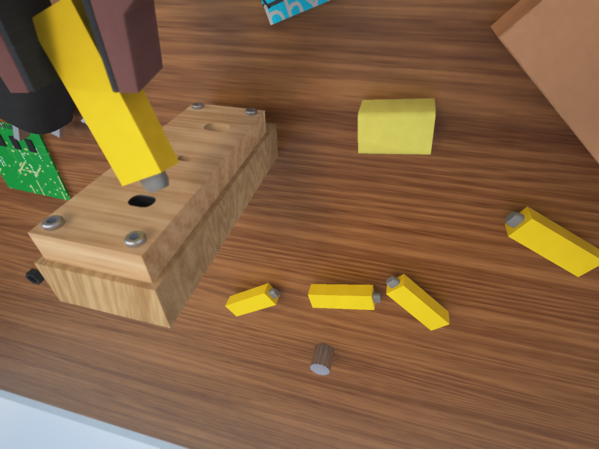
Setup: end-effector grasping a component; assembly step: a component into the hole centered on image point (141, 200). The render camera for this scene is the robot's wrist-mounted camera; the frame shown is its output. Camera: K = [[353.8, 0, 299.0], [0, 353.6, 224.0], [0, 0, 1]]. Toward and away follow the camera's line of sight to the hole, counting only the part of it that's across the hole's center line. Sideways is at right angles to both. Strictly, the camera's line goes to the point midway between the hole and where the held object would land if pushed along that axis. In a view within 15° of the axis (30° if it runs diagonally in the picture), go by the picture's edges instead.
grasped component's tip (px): (159, 188)
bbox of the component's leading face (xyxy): [149, 185, 168, 192]
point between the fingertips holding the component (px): (93, 78)
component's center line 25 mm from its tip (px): (120, 115)
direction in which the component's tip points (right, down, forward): [0.34, 0.87, 0.36]
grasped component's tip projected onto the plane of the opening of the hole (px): (166, 211)
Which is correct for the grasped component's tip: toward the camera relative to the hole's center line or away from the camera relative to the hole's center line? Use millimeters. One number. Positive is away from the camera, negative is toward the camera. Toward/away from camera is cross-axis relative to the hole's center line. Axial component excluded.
-10.2
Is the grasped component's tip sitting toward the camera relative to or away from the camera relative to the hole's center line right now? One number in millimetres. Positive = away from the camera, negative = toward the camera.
-10.2
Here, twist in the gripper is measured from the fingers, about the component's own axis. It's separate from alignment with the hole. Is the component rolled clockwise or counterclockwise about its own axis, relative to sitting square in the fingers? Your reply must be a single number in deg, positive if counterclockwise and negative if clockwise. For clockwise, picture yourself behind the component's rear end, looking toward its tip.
-12
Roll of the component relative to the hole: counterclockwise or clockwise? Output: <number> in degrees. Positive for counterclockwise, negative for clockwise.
6
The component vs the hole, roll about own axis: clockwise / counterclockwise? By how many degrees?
6° counterclockwise
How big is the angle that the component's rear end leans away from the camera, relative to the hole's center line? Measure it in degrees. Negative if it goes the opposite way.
25
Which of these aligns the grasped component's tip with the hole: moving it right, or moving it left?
left
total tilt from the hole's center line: 27°
